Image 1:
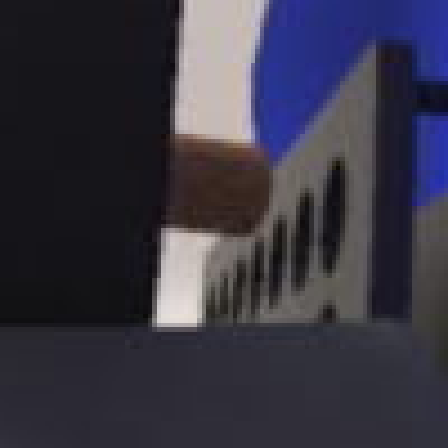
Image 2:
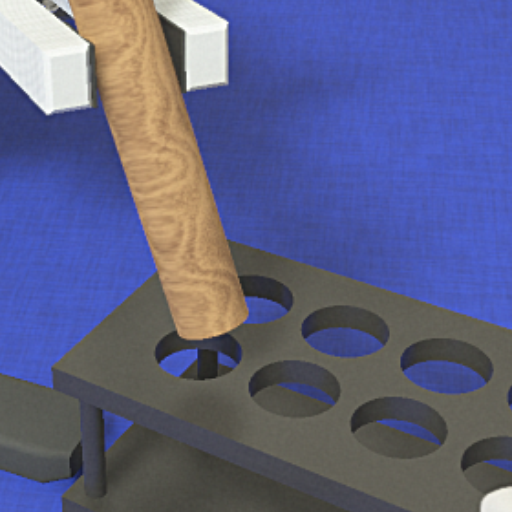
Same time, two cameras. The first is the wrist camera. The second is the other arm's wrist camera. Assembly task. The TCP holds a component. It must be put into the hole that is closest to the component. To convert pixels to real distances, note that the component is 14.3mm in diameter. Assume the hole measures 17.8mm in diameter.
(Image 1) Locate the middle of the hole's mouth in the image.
[332, 215]
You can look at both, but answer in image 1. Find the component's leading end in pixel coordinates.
[247, 191]
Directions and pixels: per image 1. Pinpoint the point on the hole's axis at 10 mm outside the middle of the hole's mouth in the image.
[267, 209]
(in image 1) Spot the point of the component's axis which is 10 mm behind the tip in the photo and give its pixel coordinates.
[189, 183]
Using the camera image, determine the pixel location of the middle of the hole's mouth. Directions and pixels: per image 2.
[198, 352]
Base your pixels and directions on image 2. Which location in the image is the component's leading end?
[213, 322]
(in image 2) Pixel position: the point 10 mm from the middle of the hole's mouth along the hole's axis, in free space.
[198, 313]
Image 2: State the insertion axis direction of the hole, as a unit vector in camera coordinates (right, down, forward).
[0.07, 0.78, 0.63]
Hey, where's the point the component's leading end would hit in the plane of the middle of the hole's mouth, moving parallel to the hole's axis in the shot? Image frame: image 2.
[212, 371]
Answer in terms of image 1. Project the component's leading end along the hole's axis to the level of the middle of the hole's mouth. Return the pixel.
[325, 198]
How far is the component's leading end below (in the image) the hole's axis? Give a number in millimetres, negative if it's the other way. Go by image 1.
-2
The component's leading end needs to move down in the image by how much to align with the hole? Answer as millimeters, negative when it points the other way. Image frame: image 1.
2
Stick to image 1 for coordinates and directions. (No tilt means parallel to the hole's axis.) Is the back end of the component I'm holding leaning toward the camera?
Yes.
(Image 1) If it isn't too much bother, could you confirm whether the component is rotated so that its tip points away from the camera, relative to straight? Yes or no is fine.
Yes
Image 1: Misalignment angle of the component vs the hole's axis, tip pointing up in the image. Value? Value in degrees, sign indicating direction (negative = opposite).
-2
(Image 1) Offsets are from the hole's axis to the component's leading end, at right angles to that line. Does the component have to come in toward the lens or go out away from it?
in
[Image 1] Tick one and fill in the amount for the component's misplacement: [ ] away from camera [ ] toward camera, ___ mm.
Away from camera, 6 mm
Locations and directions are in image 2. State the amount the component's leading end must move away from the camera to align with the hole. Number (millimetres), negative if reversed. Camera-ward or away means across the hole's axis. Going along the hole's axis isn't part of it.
6
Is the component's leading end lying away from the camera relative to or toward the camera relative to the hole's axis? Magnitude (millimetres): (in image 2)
Toward, 6 mm
